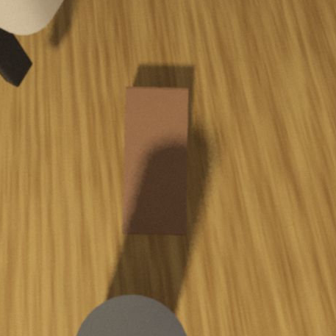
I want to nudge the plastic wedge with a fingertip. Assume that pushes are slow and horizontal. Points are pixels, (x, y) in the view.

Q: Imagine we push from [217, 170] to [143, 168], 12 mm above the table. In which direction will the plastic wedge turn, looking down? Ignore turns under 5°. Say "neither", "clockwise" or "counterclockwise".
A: clockwise
